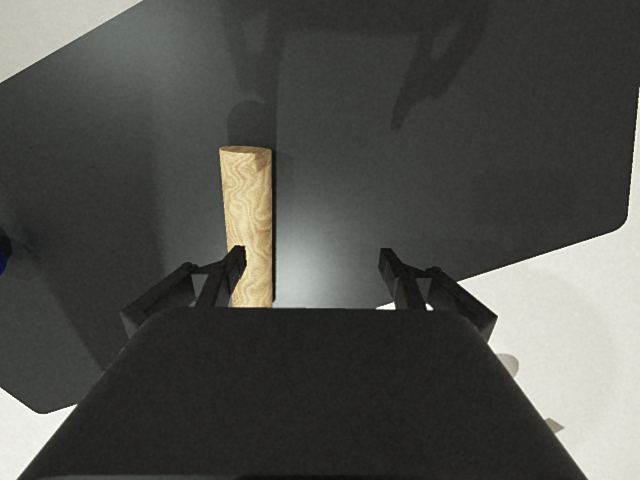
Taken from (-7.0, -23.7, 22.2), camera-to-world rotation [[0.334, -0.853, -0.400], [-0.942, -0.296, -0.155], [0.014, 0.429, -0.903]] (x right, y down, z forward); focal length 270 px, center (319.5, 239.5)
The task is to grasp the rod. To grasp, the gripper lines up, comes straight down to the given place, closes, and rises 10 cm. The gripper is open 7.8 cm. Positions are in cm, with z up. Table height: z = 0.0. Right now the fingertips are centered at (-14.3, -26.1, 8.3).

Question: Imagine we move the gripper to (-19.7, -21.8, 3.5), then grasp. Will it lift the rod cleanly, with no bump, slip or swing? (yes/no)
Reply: no
